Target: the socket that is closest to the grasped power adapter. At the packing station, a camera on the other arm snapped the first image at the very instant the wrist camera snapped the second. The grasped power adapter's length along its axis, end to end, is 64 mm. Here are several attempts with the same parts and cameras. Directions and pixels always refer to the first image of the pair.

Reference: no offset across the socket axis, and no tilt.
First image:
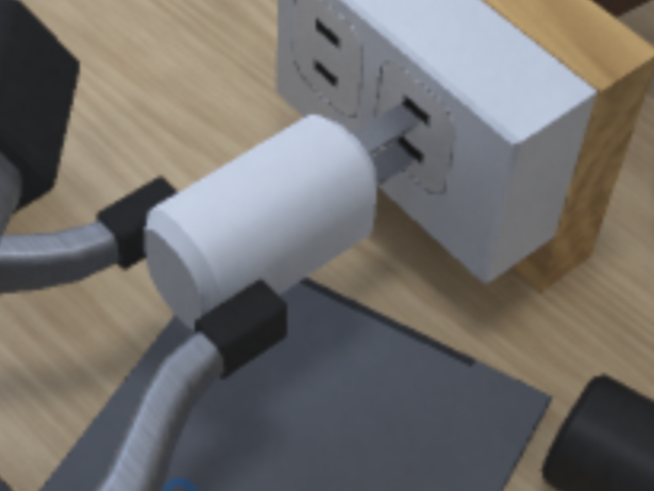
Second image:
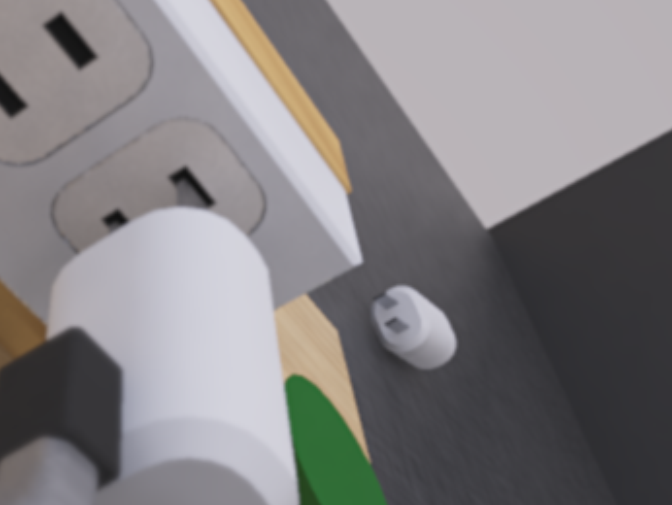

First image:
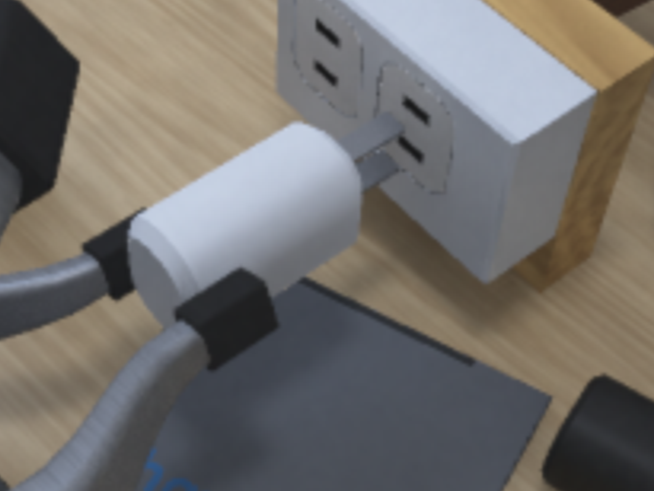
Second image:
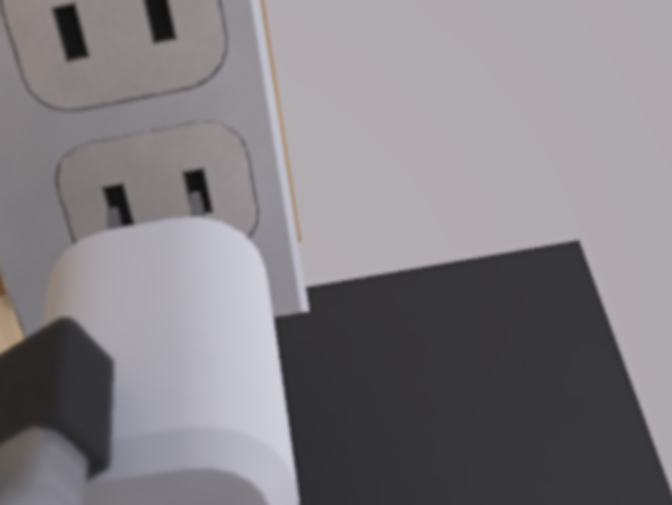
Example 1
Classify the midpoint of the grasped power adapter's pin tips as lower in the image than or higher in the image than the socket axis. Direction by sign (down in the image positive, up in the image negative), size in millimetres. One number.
-0.2
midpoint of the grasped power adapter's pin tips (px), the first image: (394, 140)
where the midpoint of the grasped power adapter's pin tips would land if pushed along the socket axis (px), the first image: (412, 129)
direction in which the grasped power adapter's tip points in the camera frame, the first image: [0.77, -0.50, 0.39]
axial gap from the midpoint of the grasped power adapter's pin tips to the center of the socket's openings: 5.2 mm

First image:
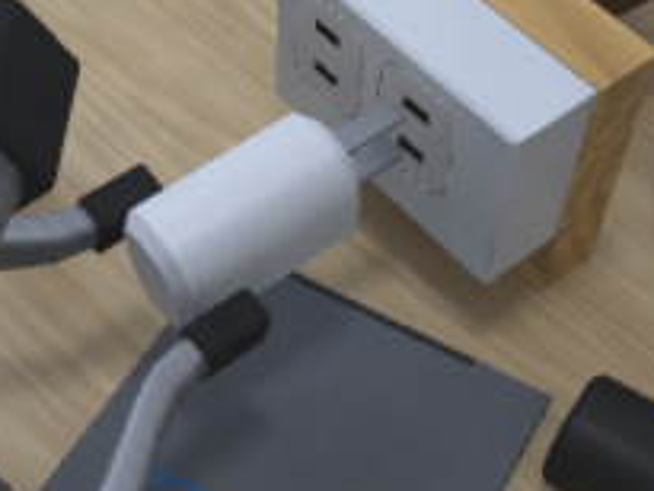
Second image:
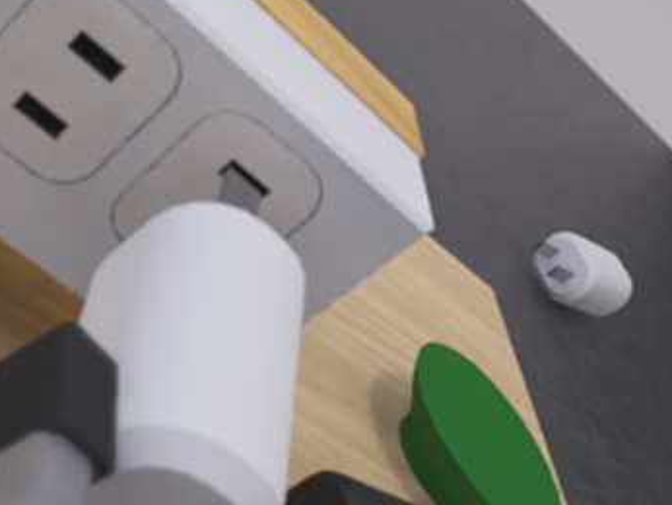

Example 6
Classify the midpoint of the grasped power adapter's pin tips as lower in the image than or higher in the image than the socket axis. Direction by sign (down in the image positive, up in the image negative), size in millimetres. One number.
-2.3
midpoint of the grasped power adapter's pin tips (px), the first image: (396, 127)
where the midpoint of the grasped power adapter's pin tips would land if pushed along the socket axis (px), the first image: (408, 120)
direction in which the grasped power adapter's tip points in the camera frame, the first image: [0.81, -0.52, 0.29]
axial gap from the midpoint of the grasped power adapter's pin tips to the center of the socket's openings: 3.3 mm

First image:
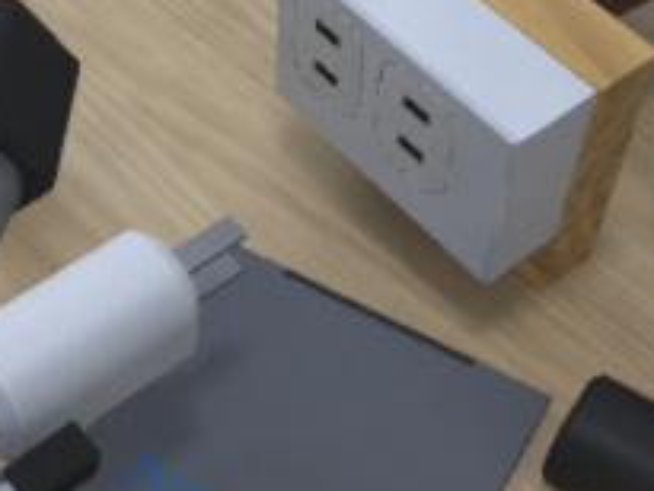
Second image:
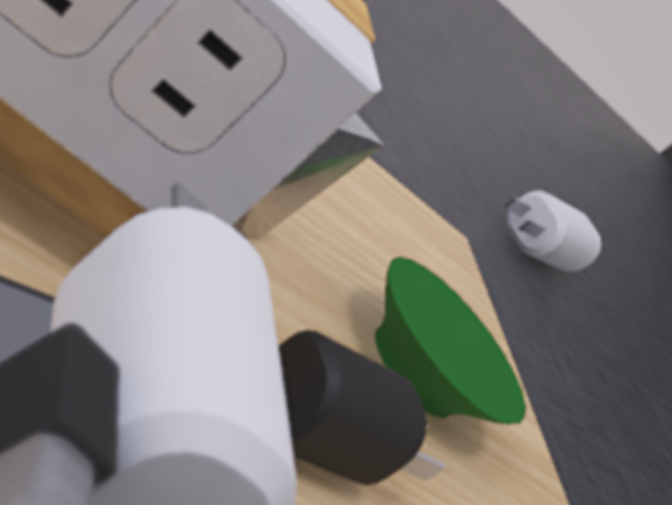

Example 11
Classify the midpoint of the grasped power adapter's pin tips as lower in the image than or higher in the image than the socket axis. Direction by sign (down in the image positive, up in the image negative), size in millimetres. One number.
0.6
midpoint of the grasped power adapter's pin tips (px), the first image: (237, 243)
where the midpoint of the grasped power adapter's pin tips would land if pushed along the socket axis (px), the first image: (404, 139)
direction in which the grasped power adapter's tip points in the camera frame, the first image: [0.76, -0.50, 0.43]
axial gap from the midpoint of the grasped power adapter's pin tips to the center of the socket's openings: 47.1 mm

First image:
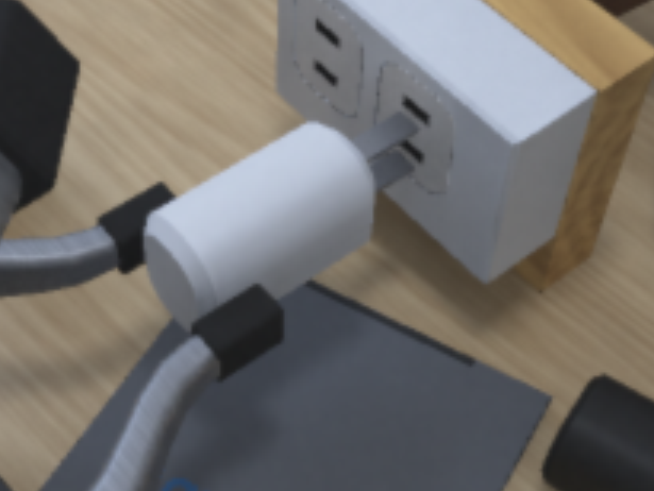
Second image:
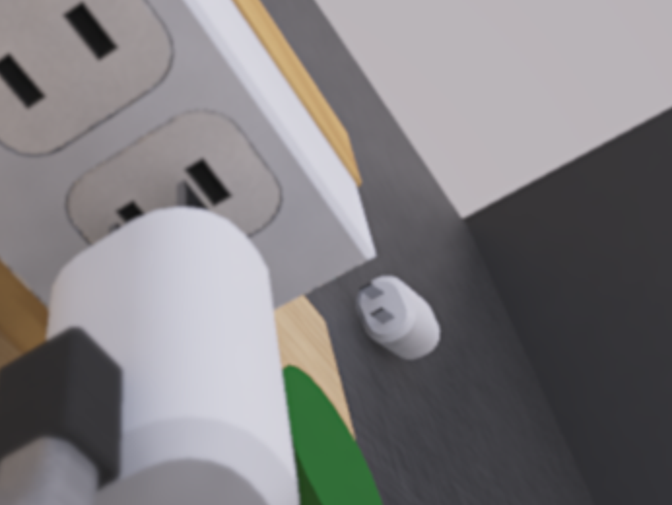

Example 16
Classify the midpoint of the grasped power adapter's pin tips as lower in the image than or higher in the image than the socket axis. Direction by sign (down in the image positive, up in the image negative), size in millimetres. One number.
1.4
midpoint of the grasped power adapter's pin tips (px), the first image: (408, 140)
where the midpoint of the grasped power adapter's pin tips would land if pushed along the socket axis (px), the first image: (411, 138)
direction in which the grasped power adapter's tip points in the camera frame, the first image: [0.79, -0.49, 0.38]
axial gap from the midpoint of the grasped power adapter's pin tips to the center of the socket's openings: 1.0 mm

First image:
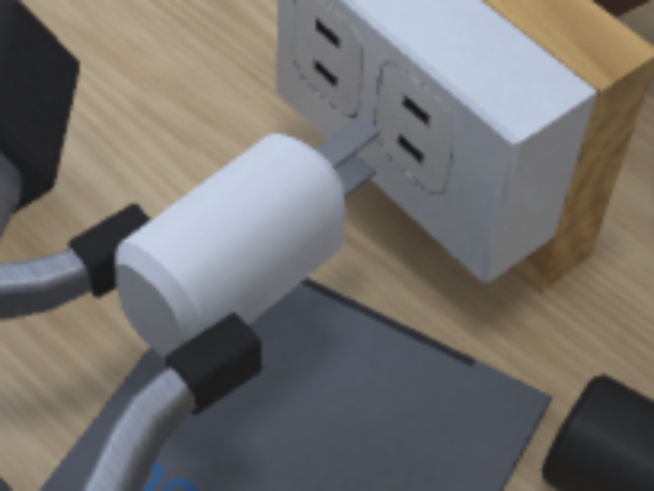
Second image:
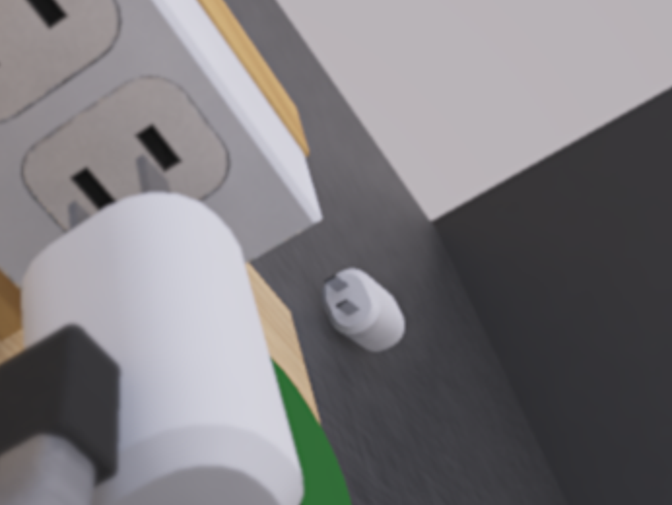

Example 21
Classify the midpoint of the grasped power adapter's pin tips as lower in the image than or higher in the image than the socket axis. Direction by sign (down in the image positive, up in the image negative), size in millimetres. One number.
-2.5
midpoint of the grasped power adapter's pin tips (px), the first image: (368, 144)
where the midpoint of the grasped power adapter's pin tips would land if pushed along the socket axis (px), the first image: (404, 121)
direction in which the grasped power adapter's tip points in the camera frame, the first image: [0.70, -0.56, 0.45]
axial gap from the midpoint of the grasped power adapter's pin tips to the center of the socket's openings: 10.6 mm
